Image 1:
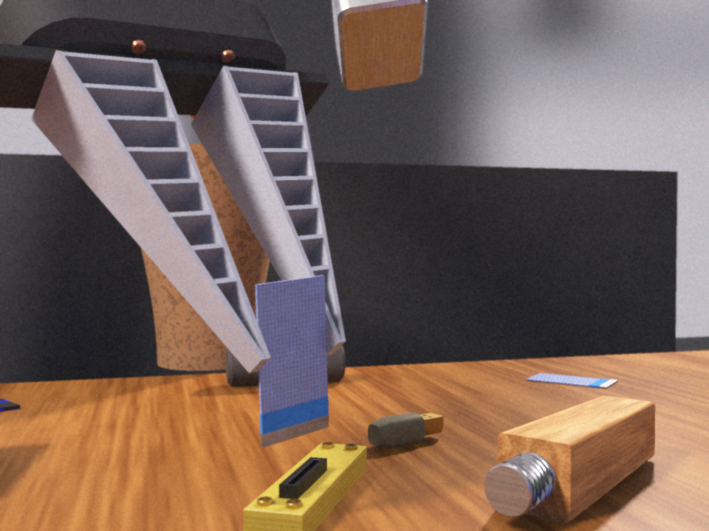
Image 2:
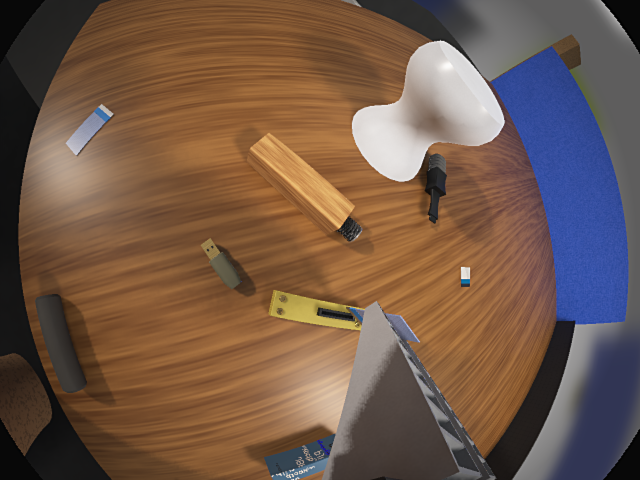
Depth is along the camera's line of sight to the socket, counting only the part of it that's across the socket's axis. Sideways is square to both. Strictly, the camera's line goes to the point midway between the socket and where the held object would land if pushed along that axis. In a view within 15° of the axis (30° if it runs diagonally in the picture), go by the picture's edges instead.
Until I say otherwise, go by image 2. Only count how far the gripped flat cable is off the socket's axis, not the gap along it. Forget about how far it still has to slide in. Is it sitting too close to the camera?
No

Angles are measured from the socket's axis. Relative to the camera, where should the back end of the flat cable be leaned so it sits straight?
Toward the camera

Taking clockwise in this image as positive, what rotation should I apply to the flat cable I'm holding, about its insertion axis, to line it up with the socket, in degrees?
-32°
